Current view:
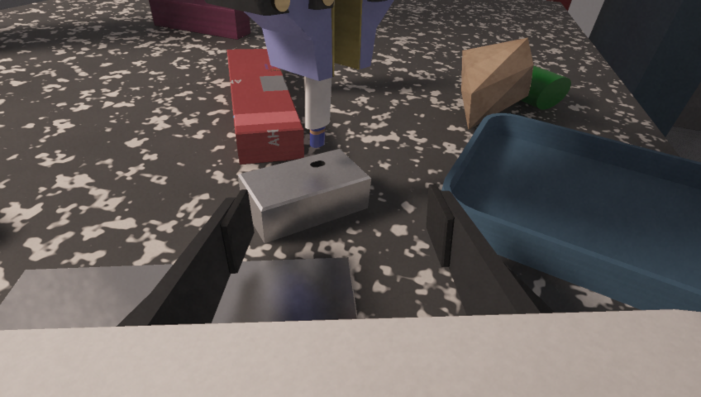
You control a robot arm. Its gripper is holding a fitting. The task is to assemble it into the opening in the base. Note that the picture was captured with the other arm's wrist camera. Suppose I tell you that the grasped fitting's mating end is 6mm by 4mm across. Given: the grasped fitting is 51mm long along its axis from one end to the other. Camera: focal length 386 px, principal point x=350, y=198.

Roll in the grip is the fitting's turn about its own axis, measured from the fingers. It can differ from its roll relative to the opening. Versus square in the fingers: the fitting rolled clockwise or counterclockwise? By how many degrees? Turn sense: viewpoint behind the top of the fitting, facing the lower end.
Unclear from this view: somewhere between 17° clockwise and 12° counterclockwise. I'd look again from closer, or from another side.
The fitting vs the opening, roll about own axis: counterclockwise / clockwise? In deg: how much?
Can't tell exactly from this view: probably between 1° counterclockwise and 29° counterclockwise. I'd look again from closer, or from another side.
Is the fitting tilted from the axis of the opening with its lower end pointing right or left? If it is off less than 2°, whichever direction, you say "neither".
neither
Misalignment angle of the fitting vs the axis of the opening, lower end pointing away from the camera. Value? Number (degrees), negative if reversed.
0
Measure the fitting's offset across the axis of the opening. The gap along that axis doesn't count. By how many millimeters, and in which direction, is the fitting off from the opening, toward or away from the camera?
2 mm away from the camera
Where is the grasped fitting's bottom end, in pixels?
x=317, y=144
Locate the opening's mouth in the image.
x=317, y=164
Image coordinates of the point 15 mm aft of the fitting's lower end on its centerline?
x=318, y=107
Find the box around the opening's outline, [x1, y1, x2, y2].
[310, 160, 325, 167]
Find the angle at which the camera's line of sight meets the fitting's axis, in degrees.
60°
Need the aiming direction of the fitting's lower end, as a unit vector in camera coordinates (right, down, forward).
[-0.07, 0.79, 0.61]
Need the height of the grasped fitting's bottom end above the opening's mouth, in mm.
8 mm
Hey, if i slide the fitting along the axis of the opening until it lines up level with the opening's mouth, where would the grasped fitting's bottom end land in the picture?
x=317, y=161
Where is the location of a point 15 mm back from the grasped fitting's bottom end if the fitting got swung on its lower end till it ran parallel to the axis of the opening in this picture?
x=317, y=107
